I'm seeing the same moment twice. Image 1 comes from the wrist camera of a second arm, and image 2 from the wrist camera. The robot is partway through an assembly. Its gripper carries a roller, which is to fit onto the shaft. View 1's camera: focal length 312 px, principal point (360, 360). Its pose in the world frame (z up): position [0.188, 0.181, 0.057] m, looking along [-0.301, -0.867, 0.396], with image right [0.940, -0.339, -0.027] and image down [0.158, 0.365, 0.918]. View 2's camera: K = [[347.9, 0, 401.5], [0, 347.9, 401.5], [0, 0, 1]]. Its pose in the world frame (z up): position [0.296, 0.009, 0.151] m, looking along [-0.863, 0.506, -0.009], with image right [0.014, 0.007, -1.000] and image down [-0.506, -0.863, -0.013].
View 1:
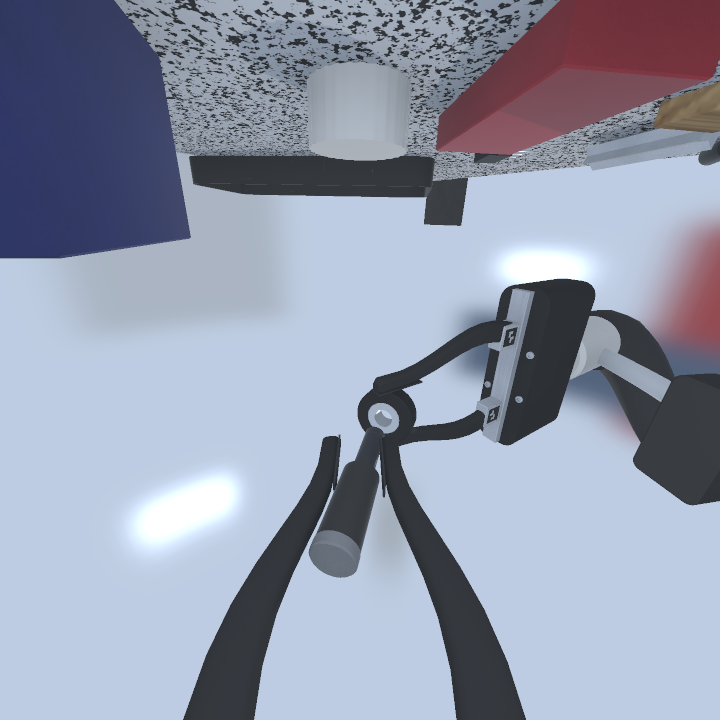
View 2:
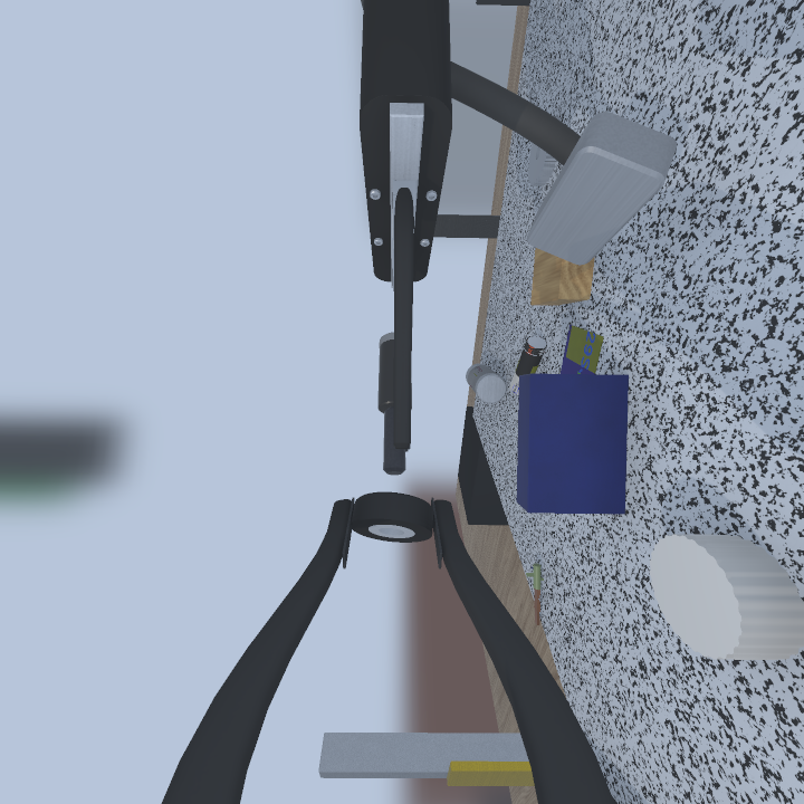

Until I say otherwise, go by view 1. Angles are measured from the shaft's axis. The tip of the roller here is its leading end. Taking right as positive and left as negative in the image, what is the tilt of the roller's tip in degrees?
-11°
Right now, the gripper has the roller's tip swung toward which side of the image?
Left
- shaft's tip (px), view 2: (394, 473)
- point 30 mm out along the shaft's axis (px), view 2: (393, 550)
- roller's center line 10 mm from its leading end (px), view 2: (391, 531)
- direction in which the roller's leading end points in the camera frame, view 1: [-0.41, 0.27, -0.87]
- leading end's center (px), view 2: (394, 505)
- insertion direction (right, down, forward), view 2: [0.00, -0.91, 0.42]
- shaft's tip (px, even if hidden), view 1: (375, 433)
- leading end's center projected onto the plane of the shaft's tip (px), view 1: (378, 433)
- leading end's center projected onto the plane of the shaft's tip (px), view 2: (394, 472)
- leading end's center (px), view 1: (383, 418)
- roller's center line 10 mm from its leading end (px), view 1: (389, 410)
